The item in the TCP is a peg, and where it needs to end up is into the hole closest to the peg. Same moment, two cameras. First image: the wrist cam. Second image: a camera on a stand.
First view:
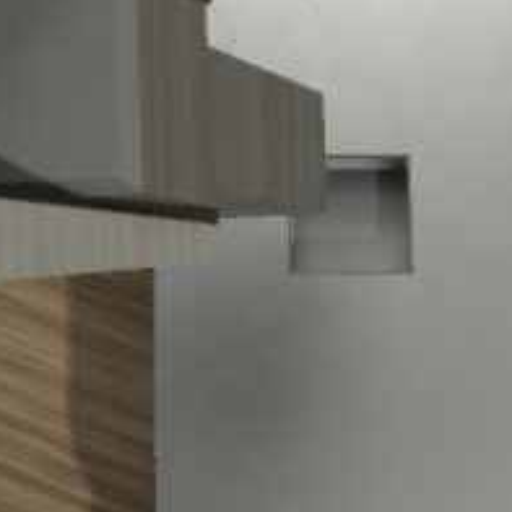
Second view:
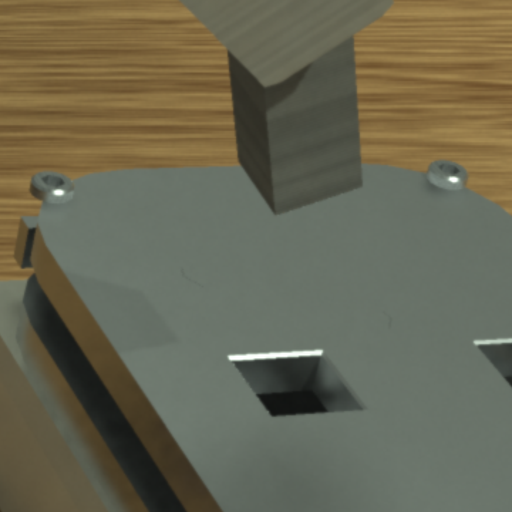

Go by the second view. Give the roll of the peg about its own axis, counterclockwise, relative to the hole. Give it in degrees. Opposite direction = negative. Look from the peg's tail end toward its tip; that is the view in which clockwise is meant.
0
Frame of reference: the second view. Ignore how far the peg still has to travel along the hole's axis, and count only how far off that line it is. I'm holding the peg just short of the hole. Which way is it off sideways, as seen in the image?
Left.
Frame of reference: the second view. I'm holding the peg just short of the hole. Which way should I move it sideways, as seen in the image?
Right.
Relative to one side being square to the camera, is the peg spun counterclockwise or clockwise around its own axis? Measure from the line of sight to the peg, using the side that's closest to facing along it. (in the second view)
counterclockwise
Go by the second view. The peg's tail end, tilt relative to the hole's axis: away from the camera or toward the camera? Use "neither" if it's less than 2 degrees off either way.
toward
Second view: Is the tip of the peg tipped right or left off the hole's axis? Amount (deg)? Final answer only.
right, 14 degrees
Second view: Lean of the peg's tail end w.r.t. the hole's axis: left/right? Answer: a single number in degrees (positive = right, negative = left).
-14
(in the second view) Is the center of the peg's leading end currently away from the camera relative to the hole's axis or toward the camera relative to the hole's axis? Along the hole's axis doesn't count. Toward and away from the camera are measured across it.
toward
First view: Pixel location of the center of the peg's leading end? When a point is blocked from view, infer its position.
(269, 156)
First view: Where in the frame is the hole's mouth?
(350, 214)
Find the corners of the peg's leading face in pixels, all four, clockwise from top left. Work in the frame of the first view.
(211, 100), (324, 93), (328, 213), (214, 219)
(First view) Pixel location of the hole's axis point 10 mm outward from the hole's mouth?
(347, 196)
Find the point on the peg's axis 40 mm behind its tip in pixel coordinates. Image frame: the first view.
(32, 86)
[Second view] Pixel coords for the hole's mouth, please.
(297, 382)
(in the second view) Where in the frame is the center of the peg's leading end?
(300, 175)
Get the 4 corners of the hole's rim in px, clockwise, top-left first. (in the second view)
(231, 357), (321, 352), (364, 408), (272, 414)
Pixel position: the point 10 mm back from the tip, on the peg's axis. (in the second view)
(294, 107)
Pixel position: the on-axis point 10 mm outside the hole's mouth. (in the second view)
(315, 312)
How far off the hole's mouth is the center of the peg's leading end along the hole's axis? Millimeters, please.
28.8 mm
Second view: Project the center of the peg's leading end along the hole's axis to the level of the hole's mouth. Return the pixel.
(249, 386)
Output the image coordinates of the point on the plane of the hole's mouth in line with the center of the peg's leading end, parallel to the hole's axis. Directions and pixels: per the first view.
(288, 215)
